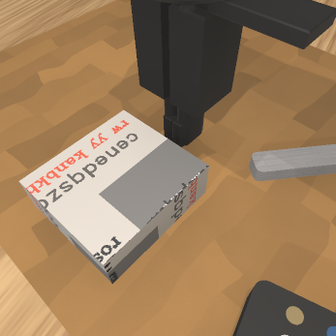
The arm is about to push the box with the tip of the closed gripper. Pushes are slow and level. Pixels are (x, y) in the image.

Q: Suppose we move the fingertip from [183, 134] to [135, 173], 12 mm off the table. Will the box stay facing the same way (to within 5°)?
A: Yes.

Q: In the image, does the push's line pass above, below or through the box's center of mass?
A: Through it

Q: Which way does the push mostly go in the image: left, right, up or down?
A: left
